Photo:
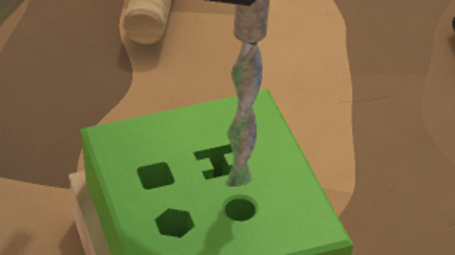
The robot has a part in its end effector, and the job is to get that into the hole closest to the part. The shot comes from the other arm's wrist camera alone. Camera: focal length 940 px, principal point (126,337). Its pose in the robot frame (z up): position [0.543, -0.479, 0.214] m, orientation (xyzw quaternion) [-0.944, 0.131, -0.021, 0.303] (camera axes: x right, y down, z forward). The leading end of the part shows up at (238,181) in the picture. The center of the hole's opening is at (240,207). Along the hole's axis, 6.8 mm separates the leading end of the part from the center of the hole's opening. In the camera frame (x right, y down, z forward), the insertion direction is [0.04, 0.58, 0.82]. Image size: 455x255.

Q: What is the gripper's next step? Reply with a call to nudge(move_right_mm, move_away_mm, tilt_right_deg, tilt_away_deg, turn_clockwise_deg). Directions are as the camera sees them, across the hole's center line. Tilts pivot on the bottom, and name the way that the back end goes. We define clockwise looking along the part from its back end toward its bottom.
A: nudge(1.1, -2.2, 0, 0, 0)
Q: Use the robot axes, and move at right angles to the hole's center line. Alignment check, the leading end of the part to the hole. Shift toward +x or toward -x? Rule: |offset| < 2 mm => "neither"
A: neither
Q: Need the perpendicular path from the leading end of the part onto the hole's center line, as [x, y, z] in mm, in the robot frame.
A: [0.2, -2.4, 0.0]
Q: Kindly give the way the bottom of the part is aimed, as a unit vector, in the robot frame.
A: [0.00, 0.00, -1.00]
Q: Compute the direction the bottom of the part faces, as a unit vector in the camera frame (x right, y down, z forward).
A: [0.04, 0.58, 0.82]
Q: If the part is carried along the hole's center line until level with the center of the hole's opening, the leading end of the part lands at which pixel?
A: (236,201)
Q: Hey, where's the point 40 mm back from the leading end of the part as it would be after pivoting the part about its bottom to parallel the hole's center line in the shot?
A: (248,46)
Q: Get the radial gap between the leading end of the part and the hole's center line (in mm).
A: 2.4 mm
